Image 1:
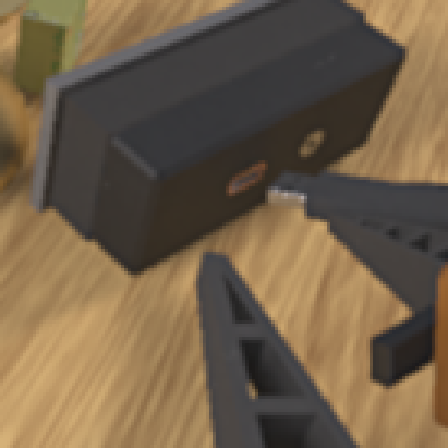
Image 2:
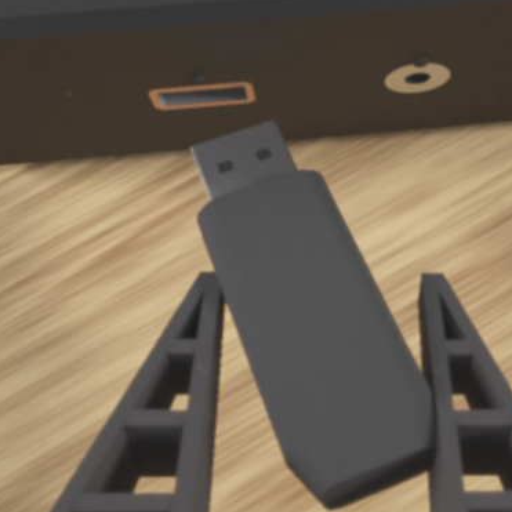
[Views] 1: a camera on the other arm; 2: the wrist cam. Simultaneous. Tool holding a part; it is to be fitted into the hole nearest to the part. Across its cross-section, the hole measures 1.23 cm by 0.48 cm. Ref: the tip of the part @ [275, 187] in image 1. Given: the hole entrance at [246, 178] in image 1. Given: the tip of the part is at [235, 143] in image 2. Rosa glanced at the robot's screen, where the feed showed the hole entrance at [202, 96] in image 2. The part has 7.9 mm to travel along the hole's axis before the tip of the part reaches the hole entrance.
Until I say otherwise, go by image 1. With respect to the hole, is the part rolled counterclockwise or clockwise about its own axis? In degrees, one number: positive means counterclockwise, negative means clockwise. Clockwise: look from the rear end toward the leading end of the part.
-1

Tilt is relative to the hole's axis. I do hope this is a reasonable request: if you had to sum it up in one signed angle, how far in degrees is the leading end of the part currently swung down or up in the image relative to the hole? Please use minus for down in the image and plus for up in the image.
-27°

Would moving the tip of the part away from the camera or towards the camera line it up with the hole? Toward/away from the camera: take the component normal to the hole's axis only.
Towards
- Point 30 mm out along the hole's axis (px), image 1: [322, 241]
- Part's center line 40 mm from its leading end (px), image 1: [413, 211]
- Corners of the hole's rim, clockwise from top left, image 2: [155, 92], [244, 85], [248, 99], [162, 106]
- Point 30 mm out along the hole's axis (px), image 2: [215, 305]
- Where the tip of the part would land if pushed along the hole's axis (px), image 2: [231, 90]
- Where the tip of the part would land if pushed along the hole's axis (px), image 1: [256, 171]

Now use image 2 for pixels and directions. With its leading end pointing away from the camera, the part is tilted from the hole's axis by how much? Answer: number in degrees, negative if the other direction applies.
24

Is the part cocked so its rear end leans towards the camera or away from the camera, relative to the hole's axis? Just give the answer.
Towards

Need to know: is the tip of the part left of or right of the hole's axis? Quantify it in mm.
Right, 4.0 mm

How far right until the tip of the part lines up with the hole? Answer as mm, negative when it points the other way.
-4.0
